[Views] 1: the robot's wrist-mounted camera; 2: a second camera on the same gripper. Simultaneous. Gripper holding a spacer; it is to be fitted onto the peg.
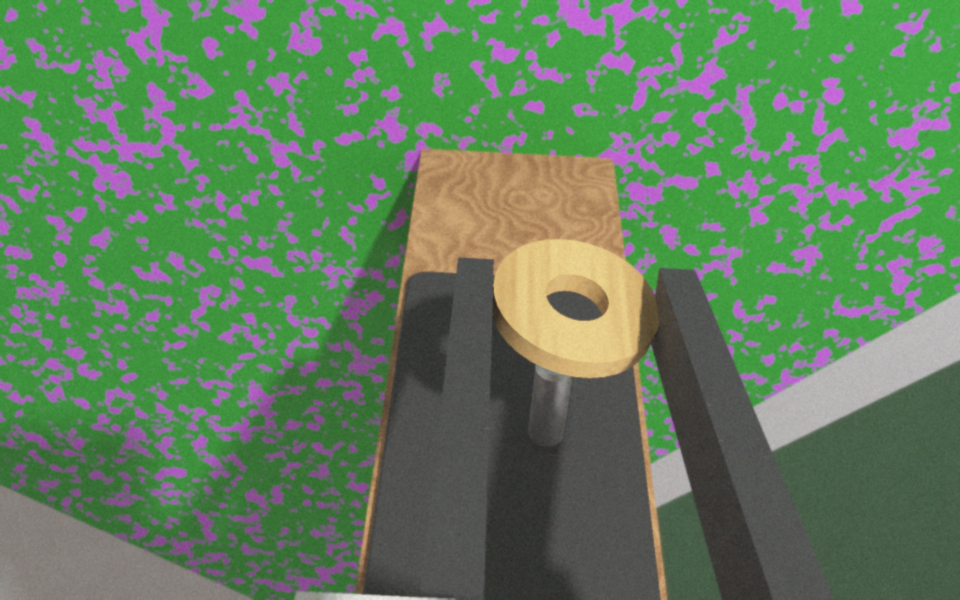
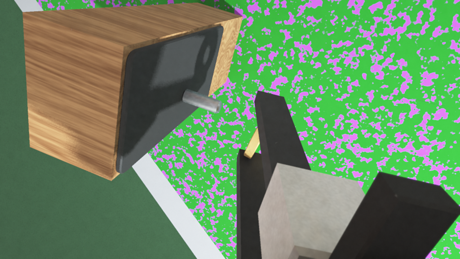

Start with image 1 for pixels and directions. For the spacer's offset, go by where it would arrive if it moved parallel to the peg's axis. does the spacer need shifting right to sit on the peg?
no

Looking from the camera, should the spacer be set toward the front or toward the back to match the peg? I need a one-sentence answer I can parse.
It should be set toward the back.

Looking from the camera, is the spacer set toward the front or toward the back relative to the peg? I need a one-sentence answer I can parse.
It is set toward the front.

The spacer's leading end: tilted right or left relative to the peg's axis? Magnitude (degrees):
8 deg left

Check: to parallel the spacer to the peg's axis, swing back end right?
No
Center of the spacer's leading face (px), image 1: (571, 313)
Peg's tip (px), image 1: (554, 364)
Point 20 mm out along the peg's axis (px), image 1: (564, 289)
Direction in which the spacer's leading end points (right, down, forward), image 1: [-0.17, 0.69, 0.70]
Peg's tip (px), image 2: (220, 107)
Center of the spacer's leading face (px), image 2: (256, 130)
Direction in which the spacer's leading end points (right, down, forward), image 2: [-0.87, -0.47, 0.13]
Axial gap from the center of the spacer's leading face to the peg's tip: 24 mm
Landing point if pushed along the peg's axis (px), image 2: (213, 114)
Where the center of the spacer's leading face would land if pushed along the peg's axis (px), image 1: (558, 405)
